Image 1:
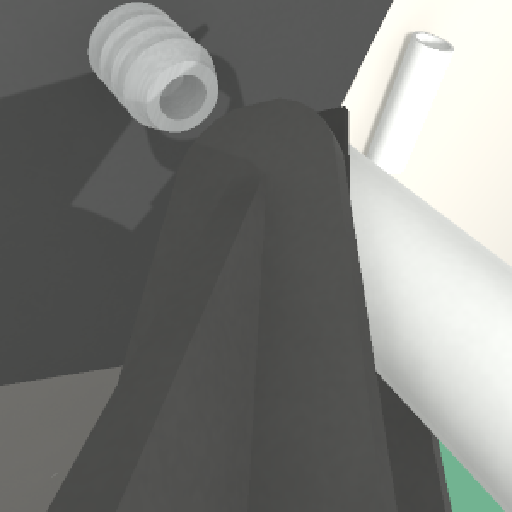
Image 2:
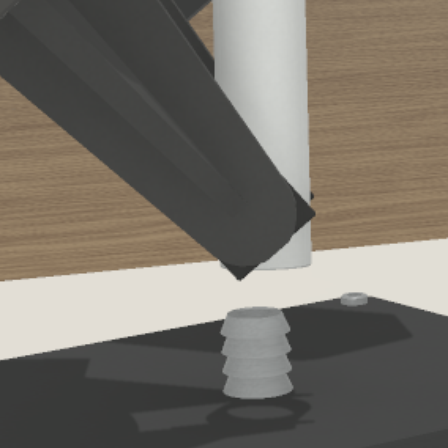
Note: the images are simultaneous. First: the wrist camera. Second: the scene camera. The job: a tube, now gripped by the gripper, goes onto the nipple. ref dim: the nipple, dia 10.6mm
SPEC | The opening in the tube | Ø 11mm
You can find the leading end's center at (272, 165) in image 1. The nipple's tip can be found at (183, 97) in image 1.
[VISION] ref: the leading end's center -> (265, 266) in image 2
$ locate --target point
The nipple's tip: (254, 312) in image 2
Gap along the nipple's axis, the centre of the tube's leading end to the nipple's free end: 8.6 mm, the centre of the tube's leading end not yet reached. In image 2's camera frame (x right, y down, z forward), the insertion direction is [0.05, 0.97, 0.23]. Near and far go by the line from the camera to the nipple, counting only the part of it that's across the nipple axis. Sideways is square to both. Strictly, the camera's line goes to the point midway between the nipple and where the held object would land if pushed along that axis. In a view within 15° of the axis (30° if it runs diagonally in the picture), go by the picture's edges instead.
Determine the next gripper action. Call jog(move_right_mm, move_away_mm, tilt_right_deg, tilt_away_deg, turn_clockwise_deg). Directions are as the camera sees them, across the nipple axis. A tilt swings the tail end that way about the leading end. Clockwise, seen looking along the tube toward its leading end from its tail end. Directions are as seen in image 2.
jog(-2.1, 7.5, -1, -6, 0)
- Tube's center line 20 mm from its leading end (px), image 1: (387, 269)
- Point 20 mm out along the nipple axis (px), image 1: (289, 206)
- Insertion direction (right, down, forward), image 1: [-0.60, -0.58, 0.55]
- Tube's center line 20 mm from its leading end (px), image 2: (262, 131)
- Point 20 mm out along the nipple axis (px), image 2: (248, 182)
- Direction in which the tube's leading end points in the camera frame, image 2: [0.03, 0.99, 0.12]
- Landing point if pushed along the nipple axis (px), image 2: (268, 322)
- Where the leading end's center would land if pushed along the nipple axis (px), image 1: (232, 125)
